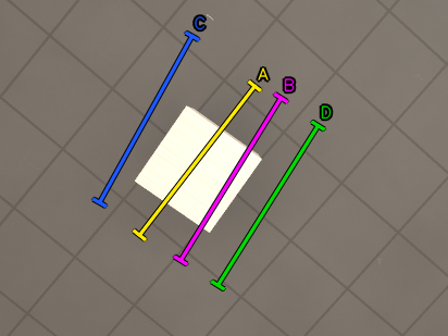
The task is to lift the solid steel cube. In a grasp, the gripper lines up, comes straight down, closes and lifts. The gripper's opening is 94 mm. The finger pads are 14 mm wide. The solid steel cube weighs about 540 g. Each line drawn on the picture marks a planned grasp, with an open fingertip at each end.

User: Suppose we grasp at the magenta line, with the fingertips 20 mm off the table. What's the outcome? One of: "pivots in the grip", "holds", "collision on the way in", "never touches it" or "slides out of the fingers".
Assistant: holds
